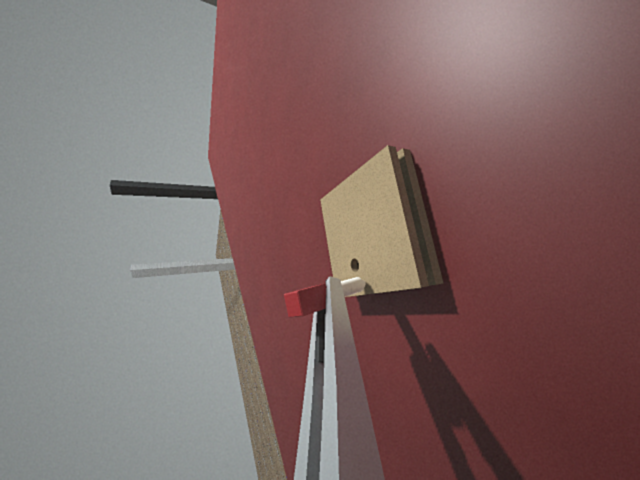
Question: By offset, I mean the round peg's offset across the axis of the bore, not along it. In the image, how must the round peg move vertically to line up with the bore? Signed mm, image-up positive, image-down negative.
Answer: +10.8 mm
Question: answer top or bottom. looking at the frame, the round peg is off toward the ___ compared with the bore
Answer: bottom
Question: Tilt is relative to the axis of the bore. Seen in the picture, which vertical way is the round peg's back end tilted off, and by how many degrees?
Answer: Down, 5°
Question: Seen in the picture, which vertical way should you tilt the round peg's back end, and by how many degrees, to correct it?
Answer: Up, 5°
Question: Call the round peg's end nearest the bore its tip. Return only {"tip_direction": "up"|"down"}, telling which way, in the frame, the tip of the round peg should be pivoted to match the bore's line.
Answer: {"tip_direction": "down"}
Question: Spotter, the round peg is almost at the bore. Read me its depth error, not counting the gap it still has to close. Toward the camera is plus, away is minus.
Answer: +6.6 mm
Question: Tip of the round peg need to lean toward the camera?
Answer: Yes
